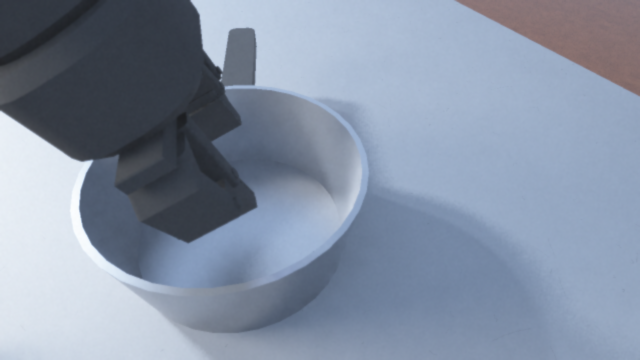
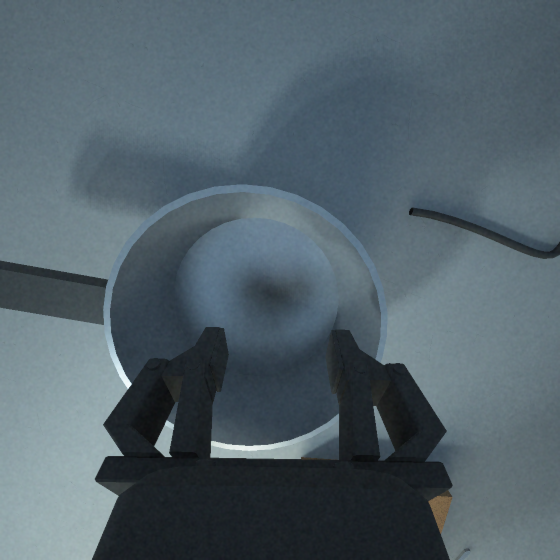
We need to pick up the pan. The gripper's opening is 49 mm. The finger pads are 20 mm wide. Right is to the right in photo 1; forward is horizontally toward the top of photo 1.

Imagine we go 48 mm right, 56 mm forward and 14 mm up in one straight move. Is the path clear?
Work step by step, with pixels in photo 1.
Path of the gripper's tip: [230, 165] to [328, 78]
Height above the table: 75 mm to 89 mm
Nothing is in the way.
Answer: Yes
